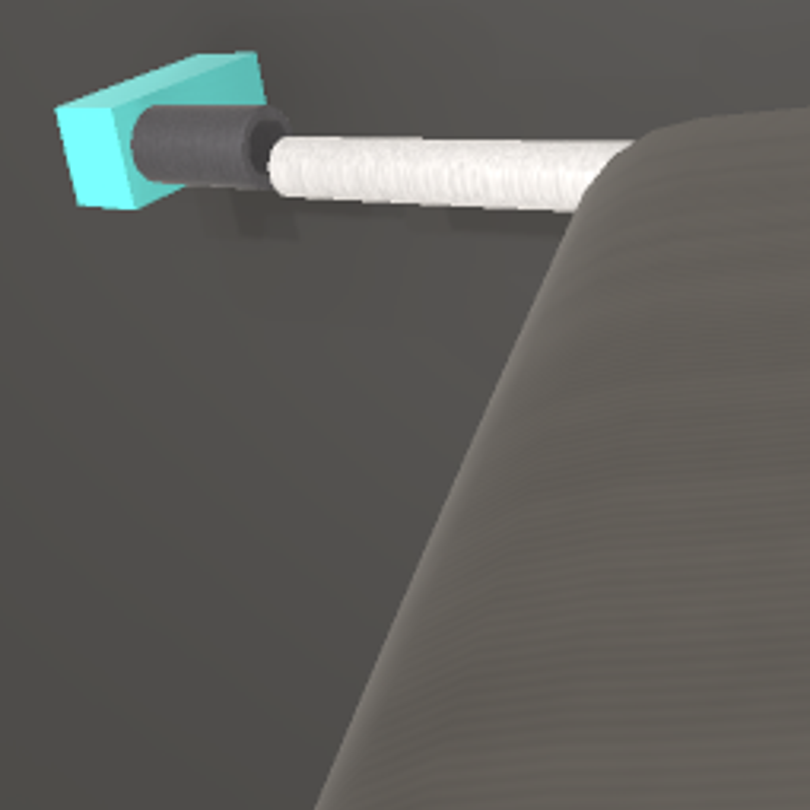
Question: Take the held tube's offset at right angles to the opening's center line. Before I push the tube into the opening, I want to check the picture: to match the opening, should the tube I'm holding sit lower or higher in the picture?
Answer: higher

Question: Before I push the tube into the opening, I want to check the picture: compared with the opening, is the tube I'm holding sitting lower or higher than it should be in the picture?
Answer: lower

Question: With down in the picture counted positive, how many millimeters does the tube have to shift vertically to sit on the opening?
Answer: -2 mm

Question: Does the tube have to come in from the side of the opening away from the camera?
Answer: No

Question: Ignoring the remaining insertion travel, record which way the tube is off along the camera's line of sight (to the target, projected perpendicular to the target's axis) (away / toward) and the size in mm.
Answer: Toward, 4 mm
